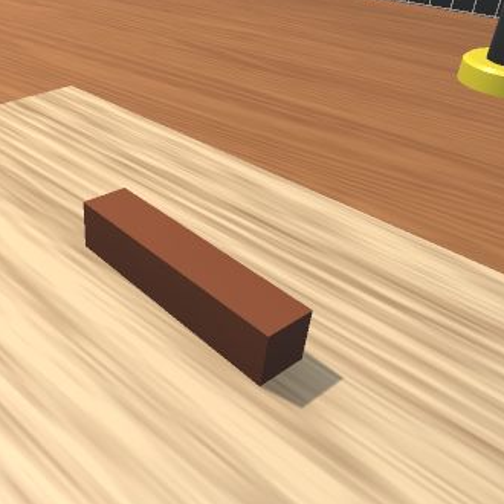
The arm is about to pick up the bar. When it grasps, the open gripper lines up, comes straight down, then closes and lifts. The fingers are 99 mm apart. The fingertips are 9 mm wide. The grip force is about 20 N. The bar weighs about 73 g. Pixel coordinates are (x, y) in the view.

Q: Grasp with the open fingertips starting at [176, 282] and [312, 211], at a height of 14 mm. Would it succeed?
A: No.
